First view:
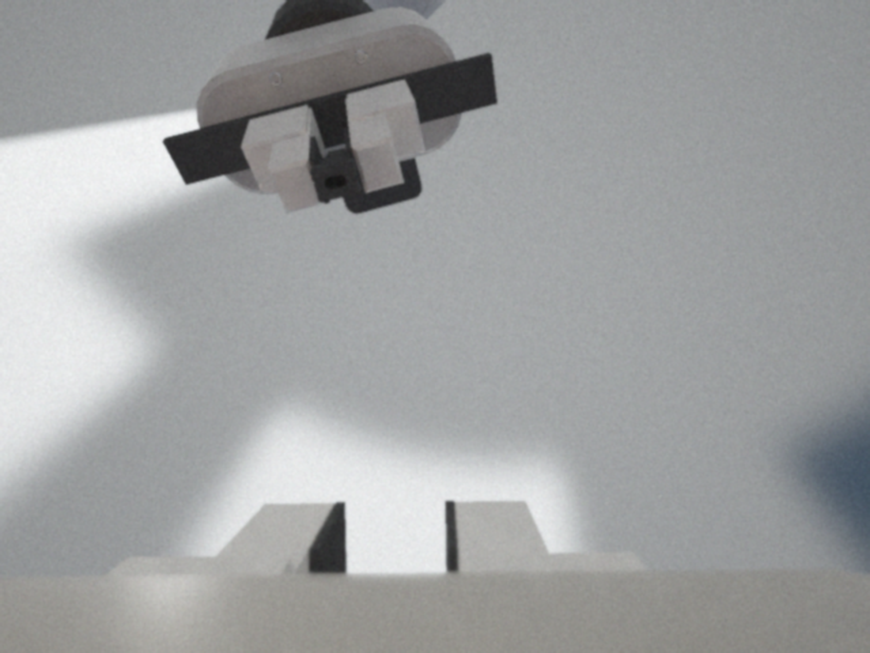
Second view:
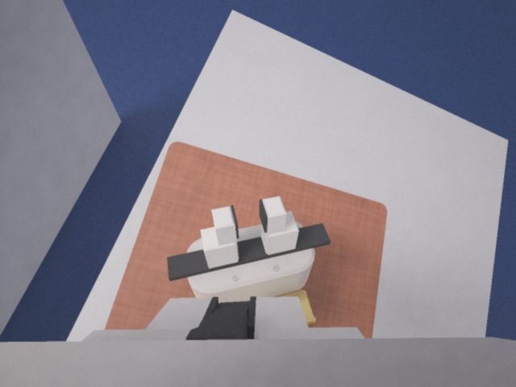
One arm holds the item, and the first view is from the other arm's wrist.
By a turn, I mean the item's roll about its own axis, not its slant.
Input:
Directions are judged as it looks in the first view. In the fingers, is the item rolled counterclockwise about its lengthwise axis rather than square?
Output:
No
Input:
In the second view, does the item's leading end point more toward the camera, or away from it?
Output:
Away
